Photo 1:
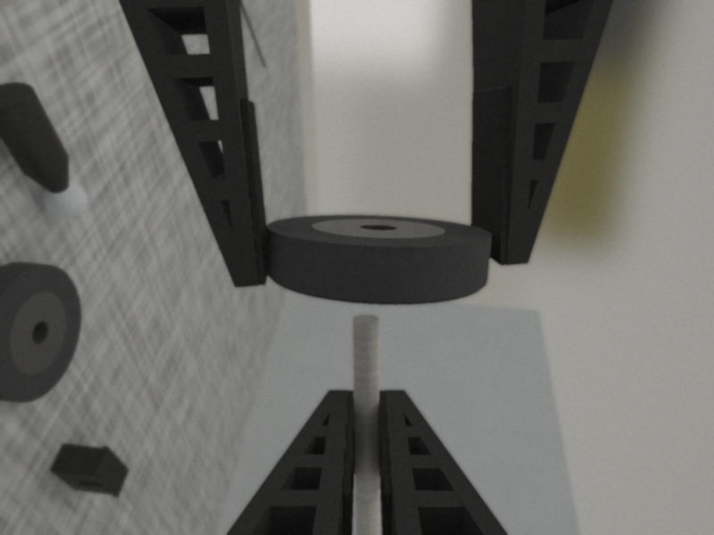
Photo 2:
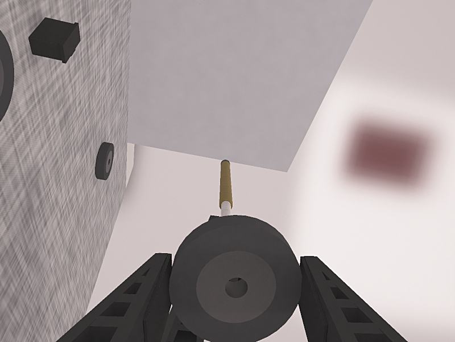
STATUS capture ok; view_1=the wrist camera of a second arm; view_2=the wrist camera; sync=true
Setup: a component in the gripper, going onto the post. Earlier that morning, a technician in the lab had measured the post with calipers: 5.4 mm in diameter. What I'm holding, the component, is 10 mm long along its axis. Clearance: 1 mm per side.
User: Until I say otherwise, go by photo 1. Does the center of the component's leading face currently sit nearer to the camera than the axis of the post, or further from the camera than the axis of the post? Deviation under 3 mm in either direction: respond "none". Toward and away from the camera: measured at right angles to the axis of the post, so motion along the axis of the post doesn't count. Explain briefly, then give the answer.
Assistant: Photo 1: leading end at (376, 275), post at (365, 318)
Photo 2: leading end at (234, 272), post at (226, 264)
Let g be the gap along the axis, d the offset away from photo 1's camera, and s the offset to the right in photo 1
s ≈ 2.2 mm
In photo 1 it looks 8.7 mm out along the axis: 0.94 g + 0.34 d = 8.7
In photo 2 it looks 2.7 mm out along the axis: 0.51 g - 0.85 d + 0.13 s = 2.7
Solving: g = 8.4 mm, d = 2.2 mm
So: none
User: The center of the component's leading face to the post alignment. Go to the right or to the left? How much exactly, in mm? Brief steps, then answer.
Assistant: Leading end at (376, 275), post at (365, 318)
Gap along the axis ≈ 8.5 mm
Pushed straight on, it lands at (376, 314)
Its miss has a component of 10.8 px to the right
Scale that way ≈ 4.86 px/mm
Offset = 10.8 / 4.86 = 2.2 mm
So: 2.2 mm left
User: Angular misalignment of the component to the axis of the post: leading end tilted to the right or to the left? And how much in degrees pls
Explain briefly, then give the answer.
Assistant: Leading end at (376, 275)
10 mm back along its center line: (378, 226)
If it were straight, that would be at (376, 227)
The difference has a component of 2.3 px to the right
At about 5.01 px/mm, that's 2.3 / 5.01 = 0.5 mm
Its tail end leans asin(0.5 / 10) = 3° that way, so its leading end points to the left
So: 3° left
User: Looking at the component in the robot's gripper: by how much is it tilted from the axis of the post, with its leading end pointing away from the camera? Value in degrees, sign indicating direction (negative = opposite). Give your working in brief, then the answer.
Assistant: Leading end at (376, 275)
10 mm back along its center line: (378, 226)
If it were straight, that would be at (376, 227)
The difference has a component of 0.3 px further from the camera
At about 0.88 px/mm, that's 0.3 / 0.88 = 0.3 mm
Its tail end leans asin(0.3 / 10) = 2° that way, so its leading end points nearer to the camera
So: -2
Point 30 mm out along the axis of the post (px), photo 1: (364, 169)
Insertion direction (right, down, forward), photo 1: [0.01, 0.97, 0.25]
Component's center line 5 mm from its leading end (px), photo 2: (235, 279)
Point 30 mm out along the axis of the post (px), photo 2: (227, 317)
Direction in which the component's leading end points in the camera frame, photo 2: [-0.06, -0.22, 0.97]
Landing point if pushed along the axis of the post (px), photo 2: (233, 260)
